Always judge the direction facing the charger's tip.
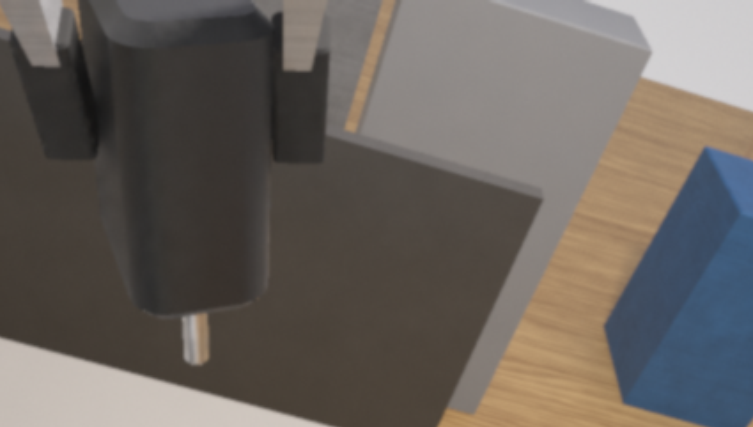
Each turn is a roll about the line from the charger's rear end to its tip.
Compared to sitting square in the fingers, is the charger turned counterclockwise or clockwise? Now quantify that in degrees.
clockwise, 19 deg

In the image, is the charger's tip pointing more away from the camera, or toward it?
away

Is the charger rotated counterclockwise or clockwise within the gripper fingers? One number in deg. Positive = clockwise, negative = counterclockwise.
19
